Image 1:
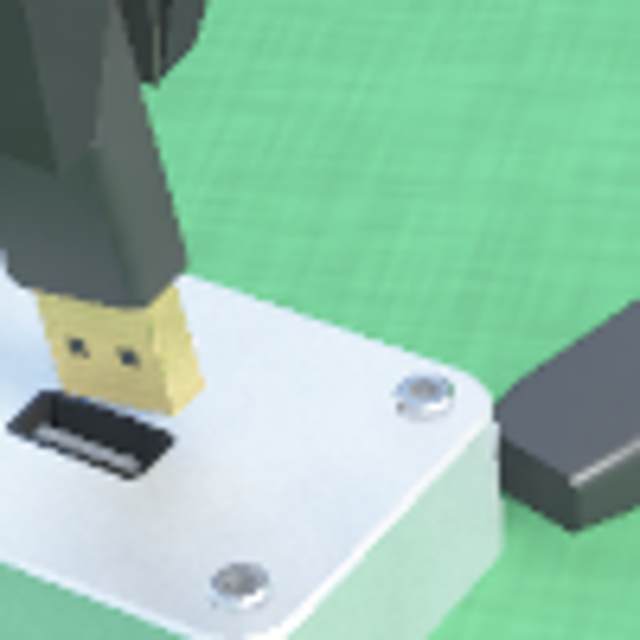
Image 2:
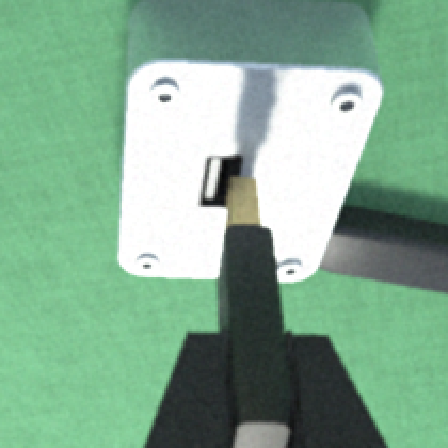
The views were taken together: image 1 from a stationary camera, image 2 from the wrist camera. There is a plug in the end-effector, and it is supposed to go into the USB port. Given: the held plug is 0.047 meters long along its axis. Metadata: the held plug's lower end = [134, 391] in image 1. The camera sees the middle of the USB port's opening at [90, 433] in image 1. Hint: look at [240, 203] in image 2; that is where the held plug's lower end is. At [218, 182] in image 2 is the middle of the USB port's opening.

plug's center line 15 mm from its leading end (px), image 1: [91, 244]
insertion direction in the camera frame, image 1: [0.11, 0.79, 0.60]
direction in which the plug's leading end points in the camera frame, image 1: [0.23, 0.81, 0.54]
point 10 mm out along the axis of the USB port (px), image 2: [220, 230]
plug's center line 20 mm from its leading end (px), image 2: [247, 294]
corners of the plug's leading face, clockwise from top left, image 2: [230, 175], [258, 176], [249, 230], [223, 229]
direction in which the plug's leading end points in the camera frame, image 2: [0.04, -0.74, 0.68]
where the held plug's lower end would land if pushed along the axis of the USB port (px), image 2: [239, 191]
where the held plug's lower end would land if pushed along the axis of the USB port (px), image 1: [137, 415]

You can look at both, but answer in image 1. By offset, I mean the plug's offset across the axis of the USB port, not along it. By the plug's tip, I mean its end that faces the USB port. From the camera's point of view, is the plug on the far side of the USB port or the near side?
The far side

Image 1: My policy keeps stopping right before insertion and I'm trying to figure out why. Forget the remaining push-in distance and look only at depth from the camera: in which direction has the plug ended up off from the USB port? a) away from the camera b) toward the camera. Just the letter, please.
a

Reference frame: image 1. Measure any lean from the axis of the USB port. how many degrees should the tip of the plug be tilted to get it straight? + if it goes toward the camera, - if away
-4°

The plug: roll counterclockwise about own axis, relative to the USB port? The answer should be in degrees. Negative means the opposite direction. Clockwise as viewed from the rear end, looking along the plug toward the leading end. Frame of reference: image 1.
2

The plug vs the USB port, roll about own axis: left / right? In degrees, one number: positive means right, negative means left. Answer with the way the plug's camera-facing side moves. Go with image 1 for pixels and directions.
2

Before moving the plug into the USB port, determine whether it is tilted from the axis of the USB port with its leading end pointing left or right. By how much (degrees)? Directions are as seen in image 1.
6° right
